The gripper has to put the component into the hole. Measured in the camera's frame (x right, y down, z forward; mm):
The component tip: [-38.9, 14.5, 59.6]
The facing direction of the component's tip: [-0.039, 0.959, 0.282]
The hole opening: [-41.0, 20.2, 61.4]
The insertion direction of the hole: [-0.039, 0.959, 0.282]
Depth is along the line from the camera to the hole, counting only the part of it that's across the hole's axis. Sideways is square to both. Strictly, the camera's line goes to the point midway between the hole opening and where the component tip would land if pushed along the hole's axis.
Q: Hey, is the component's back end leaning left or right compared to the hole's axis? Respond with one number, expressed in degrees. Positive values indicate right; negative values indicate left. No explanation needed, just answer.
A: 0
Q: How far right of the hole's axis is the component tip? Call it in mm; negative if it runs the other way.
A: 1.5
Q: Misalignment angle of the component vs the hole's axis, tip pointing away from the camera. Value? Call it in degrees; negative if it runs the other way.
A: 0
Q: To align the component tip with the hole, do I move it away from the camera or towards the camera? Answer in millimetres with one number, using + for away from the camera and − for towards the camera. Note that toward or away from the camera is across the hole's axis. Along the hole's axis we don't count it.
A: 1.2
